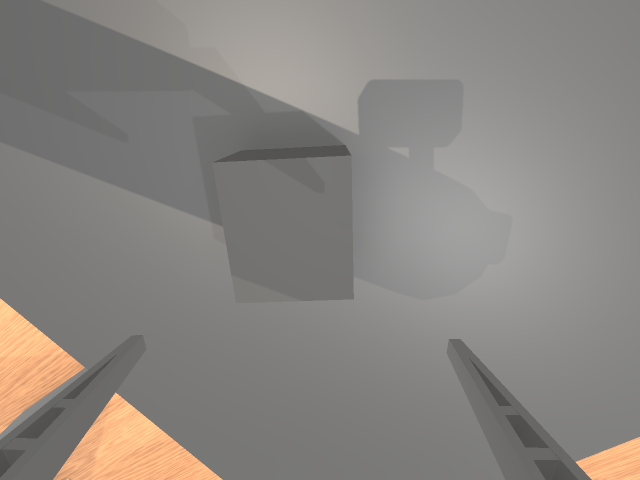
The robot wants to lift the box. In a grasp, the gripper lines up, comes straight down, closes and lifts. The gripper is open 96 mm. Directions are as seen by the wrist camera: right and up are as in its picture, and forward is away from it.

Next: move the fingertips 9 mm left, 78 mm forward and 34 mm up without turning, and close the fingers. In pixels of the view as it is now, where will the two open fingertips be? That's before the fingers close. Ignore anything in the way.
(204, 237) and (376, 238)

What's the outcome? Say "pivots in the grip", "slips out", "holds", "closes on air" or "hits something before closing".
closes on air

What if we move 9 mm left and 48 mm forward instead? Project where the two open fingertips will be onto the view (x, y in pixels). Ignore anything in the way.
(180, 309) and (386, 311)

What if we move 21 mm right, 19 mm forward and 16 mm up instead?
(226, 282) and (483, 285)
